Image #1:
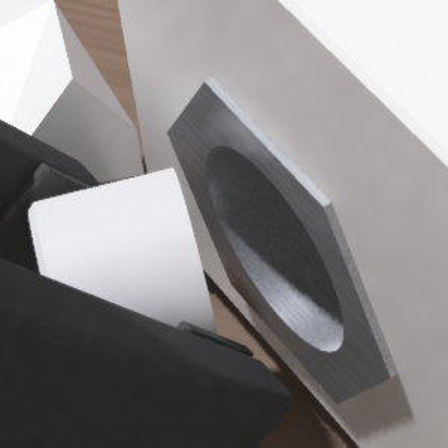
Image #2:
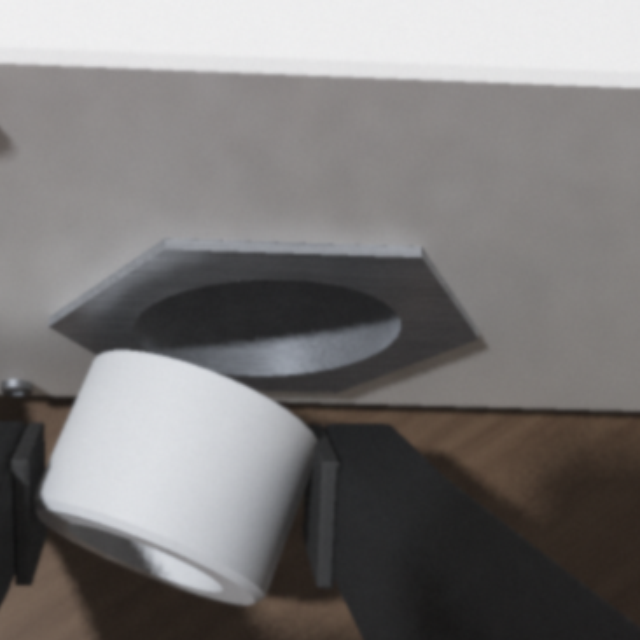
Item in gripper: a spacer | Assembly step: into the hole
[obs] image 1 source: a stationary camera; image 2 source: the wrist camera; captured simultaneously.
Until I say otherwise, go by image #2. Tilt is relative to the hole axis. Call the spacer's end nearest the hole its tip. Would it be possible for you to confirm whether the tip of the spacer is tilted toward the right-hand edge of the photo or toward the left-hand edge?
It is tilted toward the right-hand edge.
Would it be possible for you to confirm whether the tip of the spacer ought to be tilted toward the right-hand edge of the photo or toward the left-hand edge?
It ought to be tilted toward the left-hand edge.
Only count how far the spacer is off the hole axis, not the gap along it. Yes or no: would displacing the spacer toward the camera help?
Yes
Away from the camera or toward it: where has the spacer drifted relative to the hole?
Away from it
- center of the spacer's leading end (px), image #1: [198, 273]
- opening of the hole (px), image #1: [273, 249]
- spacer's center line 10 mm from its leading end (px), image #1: [122, 293]
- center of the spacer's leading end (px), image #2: [204, 409]
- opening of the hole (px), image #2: [265, 333]
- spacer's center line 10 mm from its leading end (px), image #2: [173, 486]
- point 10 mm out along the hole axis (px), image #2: [266, 416]
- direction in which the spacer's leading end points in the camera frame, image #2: [0.37, -0.89, 0.28]
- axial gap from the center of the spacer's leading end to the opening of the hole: 7.6 mm
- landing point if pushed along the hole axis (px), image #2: [204, 348]
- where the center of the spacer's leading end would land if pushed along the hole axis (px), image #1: [247, 243]
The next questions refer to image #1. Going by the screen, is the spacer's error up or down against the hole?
The error is up on the screen.
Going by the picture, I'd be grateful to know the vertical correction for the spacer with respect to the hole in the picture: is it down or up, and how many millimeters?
Down, 2.4 mm
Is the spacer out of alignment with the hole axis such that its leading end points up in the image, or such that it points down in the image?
down
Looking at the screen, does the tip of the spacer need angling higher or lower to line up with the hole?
Higher
